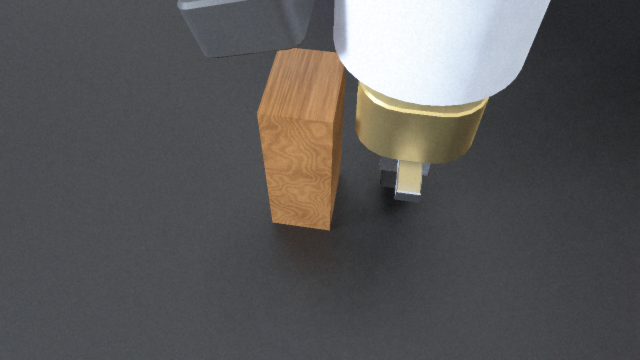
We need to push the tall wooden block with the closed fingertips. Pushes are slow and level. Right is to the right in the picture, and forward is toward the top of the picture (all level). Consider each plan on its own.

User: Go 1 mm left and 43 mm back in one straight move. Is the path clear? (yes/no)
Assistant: yes

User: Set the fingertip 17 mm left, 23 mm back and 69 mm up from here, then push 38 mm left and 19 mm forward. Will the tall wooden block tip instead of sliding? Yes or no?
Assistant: Yes

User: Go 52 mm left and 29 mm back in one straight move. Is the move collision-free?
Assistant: No

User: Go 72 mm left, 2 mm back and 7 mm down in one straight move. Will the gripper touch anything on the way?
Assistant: Yes.

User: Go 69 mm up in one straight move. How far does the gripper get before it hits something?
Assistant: All the way

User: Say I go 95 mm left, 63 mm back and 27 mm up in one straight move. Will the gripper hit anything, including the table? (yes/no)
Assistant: yes
